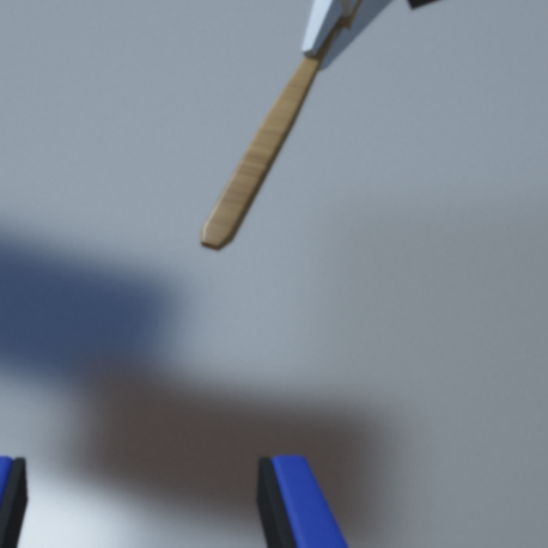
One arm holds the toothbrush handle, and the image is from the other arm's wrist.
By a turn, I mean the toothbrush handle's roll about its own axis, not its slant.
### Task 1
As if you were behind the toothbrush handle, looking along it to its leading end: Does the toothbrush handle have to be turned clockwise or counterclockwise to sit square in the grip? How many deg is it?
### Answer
Clockwise, 30°
